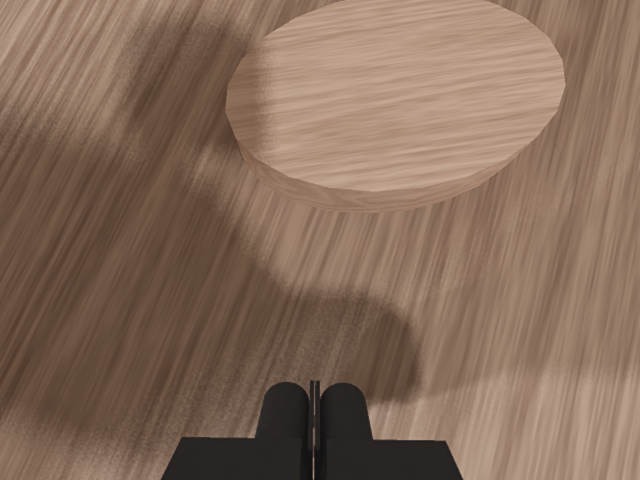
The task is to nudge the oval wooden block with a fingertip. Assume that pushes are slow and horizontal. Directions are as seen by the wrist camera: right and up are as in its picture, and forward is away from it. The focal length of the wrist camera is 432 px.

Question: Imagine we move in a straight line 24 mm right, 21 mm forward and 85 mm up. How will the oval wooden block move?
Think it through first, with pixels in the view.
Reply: The push goes from [314, 413] to [395, 103].
In the view, it goes mostly up.
The center of mass is at [391, 104]. Projected to the push's height, it's at [392, 99].
The push's line passes through the center of mass.
Pushing up, through the center of mass, slides it with almost no turn.
Answer: It slides along with almost no turn.

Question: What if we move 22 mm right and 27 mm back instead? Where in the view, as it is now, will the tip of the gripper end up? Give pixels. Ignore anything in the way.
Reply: [429, 471]

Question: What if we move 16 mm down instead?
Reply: [314, 478]
